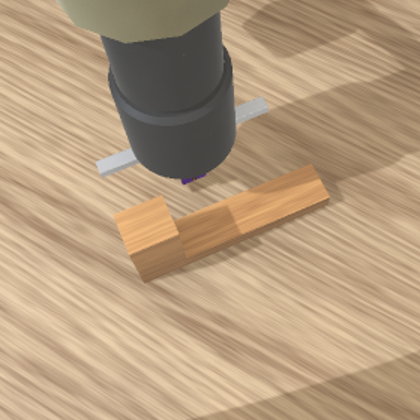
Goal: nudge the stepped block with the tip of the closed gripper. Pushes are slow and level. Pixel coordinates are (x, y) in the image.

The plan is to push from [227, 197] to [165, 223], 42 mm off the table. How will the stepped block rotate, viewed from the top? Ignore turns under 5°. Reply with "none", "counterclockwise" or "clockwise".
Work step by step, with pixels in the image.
In the image, it goes mostly left.
The center of mass is at [196, 228]. Projected to the push's height, it's at [192, 211].
The push's line passes through the center of mass.
Pushing left, through the center of mass, slides it with almost no turn.
Answer: none
